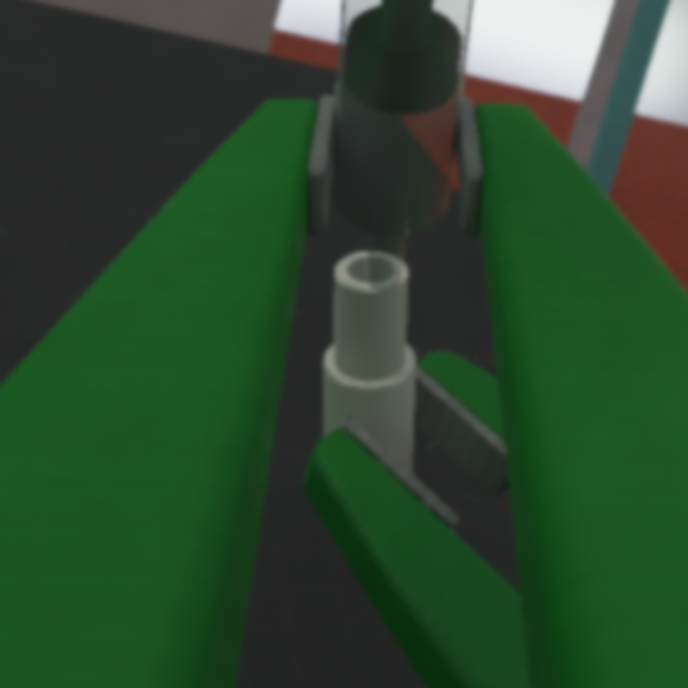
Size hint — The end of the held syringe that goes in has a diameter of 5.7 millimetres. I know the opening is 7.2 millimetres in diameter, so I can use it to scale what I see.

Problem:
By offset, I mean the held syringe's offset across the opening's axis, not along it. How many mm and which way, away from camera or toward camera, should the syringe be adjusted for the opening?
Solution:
6.5 mm away from the camera.

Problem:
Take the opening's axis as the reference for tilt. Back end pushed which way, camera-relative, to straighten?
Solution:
Away from the camera.

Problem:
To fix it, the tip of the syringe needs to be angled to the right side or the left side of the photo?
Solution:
It needs to be angled to the right side.

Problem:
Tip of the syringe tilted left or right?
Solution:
Left

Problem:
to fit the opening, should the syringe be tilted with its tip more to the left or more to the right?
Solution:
right

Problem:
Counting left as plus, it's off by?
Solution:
-1.7 mm
